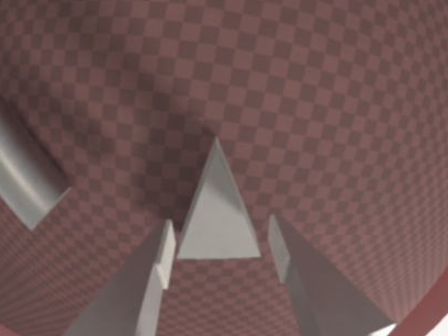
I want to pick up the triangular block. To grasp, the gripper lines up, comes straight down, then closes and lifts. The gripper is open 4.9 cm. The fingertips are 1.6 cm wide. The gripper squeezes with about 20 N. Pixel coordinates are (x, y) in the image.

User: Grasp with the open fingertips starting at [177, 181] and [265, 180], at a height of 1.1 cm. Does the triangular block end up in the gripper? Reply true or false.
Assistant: true
